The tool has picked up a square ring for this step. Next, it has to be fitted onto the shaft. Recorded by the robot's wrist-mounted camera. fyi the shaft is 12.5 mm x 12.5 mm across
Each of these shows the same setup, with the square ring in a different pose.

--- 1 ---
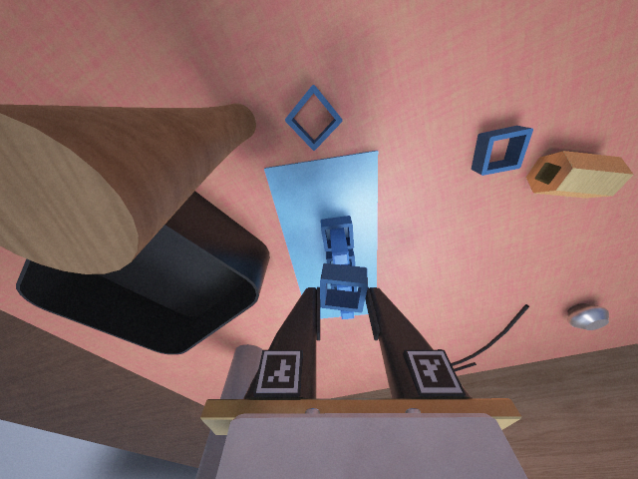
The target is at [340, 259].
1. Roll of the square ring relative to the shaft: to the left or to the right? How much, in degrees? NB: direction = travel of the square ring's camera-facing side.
8.9° right

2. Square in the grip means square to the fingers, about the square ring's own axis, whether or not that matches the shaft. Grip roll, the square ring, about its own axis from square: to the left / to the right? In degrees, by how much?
0.1° left

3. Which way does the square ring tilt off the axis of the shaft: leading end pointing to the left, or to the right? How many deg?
8.4° right

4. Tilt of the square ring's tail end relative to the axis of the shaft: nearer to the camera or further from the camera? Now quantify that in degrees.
0.0°

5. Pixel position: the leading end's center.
[343, 280]

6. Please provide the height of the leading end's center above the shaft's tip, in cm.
2.66

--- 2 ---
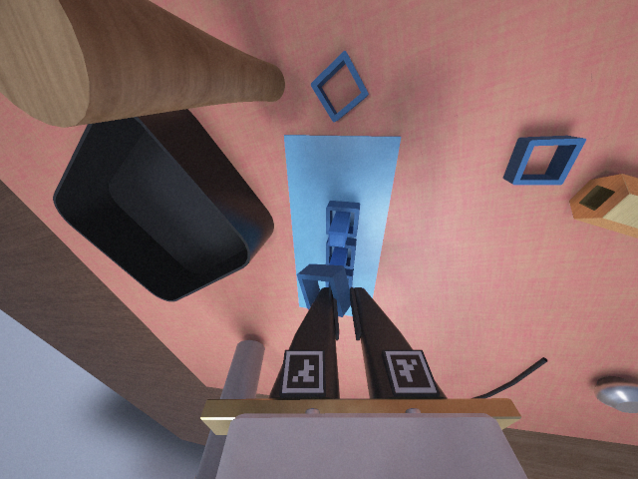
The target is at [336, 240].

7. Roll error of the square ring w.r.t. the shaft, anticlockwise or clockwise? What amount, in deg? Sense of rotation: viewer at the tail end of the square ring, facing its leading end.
18.2° anticlockwise

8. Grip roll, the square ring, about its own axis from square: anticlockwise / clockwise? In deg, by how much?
17.2° anticlockwise

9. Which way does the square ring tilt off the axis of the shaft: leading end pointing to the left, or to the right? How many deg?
20.1° right

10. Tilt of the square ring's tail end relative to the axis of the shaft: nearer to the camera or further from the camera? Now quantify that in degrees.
0.9° nearer

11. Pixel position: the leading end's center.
[330, 282]

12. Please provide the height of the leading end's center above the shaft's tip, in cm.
3.07

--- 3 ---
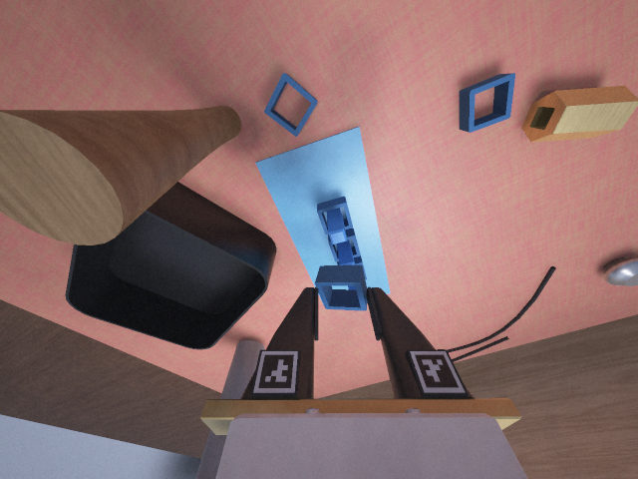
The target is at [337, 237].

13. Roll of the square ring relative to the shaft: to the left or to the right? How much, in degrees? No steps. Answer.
2.6° right

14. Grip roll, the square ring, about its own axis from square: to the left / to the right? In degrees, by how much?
16.0° left

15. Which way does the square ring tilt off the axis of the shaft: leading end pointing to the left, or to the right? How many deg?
13.7° right

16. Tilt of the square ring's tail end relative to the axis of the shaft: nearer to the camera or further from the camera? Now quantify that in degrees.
2.7° further

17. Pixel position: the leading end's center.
[344, 279]

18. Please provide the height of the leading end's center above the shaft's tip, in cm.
4.10

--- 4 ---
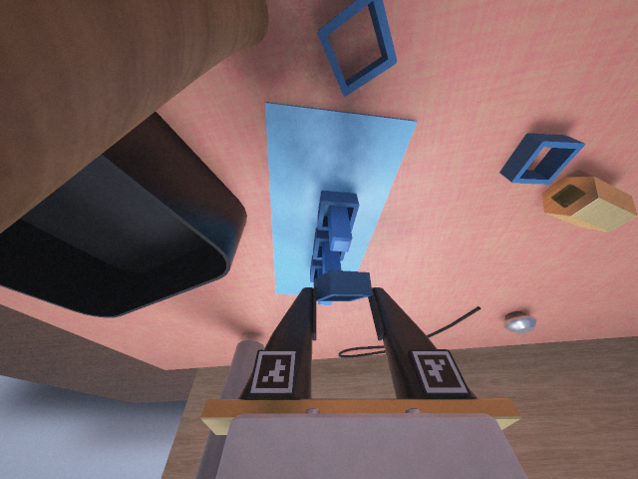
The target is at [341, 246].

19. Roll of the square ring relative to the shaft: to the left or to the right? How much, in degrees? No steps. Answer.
14.9° right

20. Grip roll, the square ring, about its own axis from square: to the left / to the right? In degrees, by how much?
21.5° right

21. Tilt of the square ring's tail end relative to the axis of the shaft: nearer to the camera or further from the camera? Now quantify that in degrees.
21.9° further

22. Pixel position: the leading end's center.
[340, 276]

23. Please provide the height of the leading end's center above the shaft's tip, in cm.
1.43

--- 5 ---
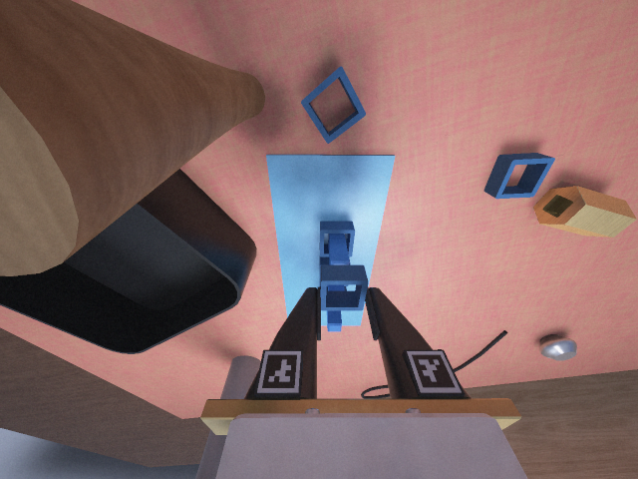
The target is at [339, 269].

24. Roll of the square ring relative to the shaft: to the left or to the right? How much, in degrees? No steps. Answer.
0.0°

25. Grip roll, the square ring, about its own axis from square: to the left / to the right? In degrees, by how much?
0.0°

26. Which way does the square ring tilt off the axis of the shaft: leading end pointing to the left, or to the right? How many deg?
0.0°

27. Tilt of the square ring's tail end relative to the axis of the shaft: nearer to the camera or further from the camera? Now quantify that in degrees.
0.0°

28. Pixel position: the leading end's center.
[341, 280]

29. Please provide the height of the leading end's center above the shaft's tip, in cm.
1.02

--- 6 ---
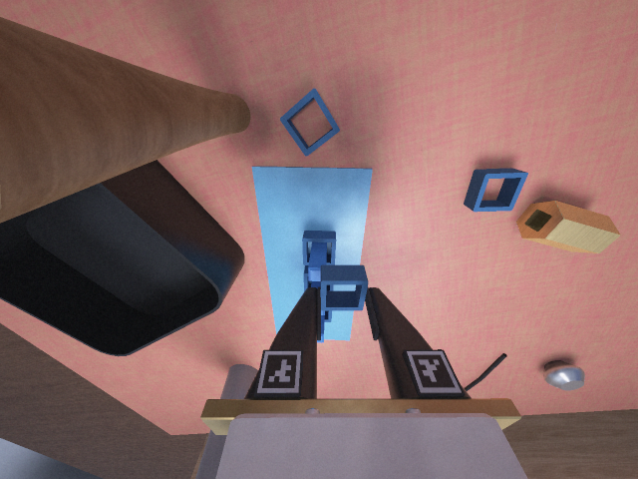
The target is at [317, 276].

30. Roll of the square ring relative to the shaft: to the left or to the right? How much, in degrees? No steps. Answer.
0.0°

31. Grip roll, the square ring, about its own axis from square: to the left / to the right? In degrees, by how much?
0.0°

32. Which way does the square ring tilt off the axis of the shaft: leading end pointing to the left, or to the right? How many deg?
2.8° left

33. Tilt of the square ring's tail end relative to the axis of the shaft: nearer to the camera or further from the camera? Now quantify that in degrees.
4.8° further

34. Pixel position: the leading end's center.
[341, 280]

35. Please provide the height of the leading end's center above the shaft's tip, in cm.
0.95

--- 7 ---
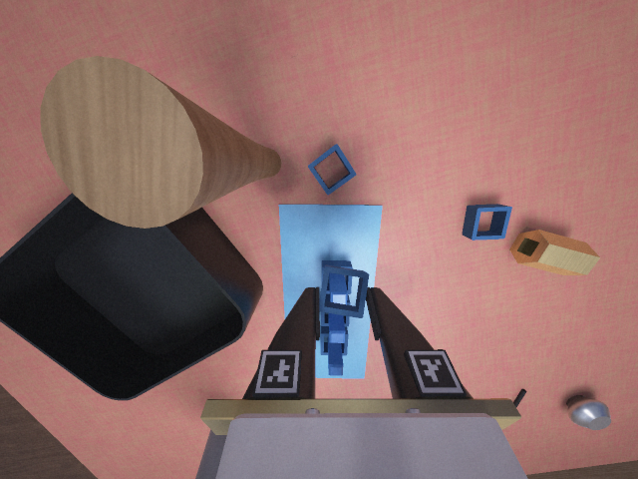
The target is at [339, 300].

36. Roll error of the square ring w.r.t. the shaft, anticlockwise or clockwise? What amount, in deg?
7.6° clockwise

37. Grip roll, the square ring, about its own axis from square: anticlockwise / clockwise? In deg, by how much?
8.5° clockwise

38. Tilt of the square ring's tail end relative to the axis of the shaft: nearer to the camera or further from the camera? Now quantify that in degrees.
21.4° nearer

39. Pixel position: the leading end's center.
[342, 288]

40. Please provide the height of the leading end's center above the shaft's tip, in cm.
1.47

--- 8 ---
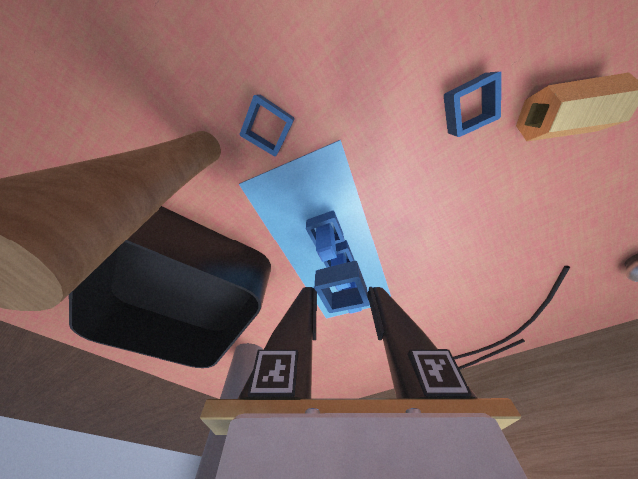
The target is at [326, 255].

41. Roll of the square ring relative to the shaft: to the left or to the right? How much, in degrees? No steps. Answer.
1.1° right

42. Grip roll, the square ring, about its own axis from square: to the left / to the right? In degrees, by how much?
21.4° left

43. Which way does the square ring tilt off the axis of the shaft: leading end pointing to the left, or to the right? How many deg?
2.6° right

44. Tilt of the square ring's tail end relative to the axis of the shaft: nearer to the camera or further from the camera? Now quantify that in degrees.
0.7° further

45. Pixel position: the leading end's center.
[341, 280]

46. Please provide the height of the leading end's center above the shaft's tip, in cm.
2.81
